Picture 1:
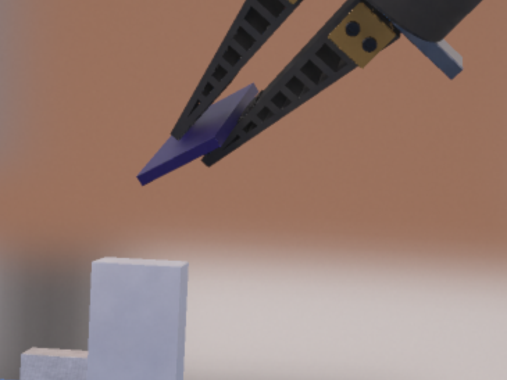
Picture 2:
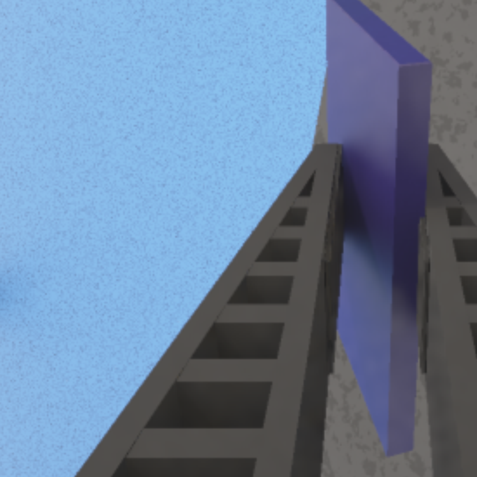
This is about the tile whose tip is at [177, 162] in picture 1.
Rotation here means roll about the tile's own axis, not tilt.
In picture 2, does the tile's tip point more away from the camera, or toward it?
Away
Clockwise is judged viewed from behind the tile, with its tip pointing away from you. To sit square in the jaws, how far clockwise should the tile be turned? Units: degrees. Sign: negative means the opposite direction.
18
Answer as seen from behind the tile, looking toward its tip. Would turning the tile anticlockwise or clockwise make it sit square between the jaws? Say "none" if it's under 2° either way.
Clockwise
